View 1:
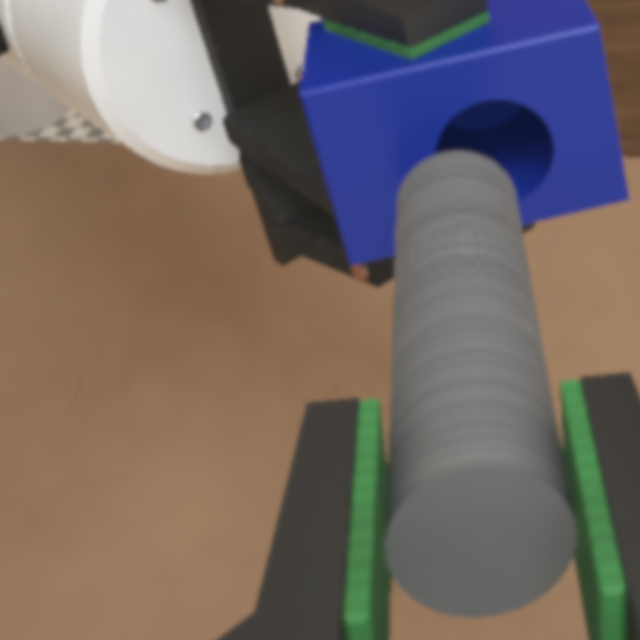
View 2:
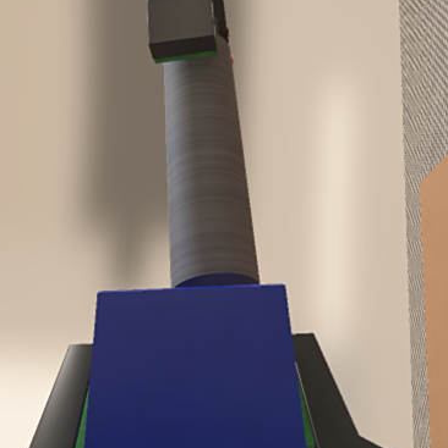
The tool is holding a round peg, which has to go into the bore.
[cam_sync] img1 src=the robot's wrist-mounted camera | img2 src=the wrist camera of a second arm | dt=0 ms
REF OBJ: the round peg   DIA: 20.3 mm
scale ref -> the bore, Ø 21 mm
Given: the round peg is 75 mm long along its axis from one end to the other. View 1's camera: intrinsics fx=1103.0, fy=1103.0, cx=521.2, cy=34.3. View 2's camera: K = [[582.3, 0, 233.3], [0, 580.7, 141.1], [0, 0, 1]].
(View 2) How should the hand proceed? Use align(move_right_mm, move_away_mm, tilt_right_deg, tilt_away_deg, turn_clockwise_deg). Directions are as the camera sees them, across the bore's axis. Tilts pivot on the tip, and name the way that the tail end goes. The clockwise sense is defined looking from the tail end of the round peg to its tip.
align(-3.7, 8.1, 2, 2, 0)
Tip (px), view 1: x=456, y=205
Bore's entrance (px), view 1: x=494, y=154
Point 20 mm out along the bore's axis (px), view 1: x=508, y=211
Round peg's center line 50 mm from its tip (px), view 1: x=470, y=394
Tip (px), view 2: x=216, y=291
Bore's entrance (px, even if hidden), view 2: x=201, y=341
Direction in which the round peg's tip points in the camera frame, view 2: [0.09, 0.80, -0.59]
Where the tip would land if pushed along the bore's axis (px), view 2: x=217, y=326
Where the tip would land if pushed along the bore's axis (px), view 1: x=453, y=181
